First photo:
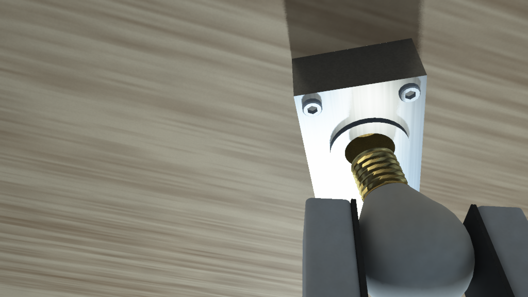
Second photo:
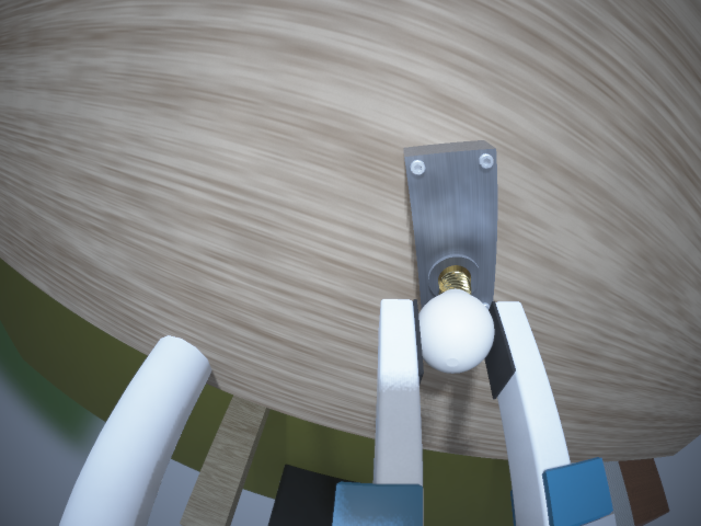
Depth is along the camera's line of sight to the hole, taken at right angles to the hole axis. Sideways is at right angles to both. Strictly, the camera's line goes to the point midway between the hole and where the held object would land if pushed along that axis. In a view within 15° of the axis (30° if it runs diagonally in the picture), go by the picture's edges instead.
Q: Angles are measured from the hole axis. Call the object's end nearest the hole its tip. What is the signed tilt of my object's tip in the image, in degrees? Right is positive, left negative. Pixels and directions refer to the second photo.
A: 8°

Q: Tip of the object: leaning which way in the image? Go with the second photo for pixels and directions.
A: Right

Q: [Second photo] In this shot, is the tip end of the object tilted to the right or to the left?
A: It's tilted to the right.

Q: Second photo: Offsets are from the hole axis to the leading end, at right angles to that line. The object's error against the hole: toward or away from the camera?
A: Toward

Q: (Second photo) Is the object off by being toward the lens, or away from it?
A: Toward the lens, 1 mm.

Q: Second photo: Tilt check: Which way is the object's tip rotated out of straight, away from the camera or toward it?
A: The tip is rotated 4° away from the camera.

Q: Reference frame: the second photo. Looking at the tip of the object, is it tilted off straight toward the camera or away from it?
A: Away
